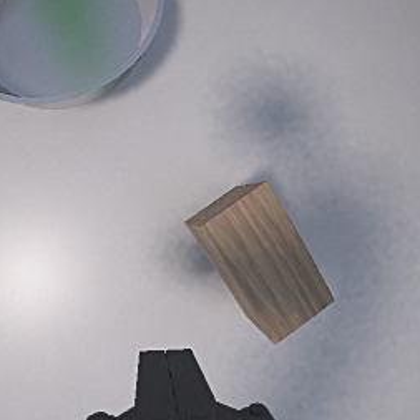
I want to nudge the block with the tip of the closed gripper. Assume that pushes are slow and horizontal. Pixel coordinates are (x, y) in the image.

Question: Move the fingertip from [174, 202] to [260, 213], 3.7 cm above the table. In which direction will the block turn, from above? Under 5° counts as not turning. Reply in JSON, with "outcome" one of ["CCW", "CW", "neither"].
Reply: {"outcome": "CW"}
